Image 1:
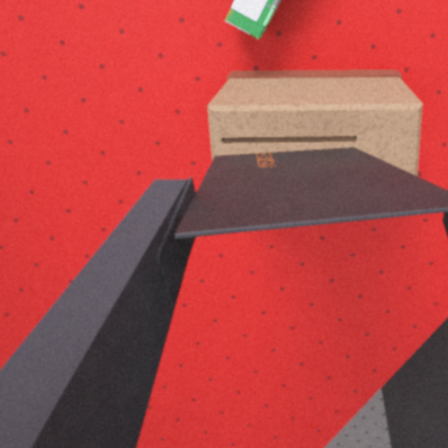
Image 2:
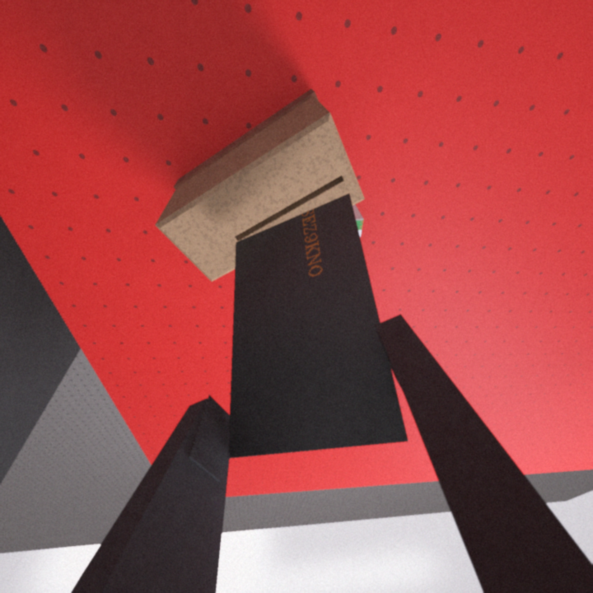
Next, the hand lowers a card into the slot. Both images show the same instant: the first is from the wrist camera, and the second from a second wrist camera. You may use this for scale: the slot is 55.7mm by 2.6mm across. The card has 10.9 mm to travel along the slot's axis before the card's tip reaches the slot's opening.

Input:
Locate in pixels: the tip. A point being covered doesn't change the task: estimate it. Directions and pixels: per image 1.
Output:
(286, 152)
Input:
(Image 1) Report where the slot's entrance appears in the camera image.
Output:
(289, 139)
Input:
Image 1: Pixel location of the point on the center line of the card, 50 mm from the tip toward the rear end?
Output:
(306, 178)
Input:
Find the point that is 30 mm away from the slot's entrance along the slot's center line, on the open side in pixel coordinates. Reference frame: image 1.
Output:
(284, 174)
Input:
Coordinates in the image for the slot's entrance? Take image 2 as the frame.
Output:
(286, 210)
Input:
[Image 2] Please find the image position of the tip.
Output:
(288, 220)
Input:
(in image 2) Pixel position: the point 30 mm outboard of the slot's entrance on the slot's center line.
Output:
(291, 245)
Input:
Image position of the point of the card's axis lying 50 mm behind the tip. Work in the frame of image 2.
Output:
(297, 330)
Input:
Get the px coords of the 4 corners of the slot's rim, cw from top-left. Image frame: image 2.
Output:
(234, 237), (341, 175), (344, 180), (237, 241)
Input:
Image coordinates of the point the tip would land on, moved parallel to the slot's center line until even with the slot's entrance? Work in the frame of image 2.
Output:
(286, 208)
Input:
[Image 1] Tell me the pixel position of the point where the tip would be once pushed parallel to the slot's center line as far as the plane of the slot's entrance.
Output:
(288, 141)
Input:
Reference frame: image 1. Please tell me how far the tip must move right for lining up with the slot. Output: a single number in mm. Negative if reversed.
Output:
0.3
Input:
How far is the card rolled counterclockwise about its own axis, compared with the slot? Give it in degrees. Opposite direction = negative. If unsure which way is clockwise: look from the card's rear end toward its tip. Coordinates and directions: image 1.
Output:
0
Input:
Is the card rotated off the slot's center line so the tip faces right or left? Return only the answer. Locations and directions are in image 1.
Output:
Left
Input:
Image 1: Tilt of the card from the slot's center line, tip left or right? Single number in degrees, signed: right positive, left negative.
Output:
-7
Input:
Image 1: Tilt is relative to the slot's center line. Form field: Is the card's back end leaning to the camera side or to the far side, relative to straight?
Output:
The back end leans 18° to the camera side.
